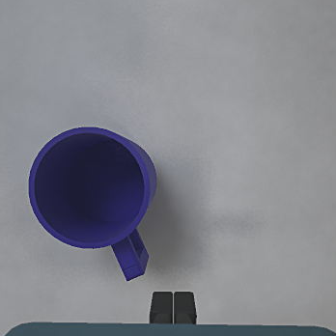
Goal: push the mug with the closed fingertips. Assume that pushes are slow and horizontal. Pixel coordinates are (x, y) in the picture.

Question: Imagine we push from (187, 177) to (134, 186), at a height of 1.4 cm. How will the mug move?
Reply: It slides along with almost no turn.
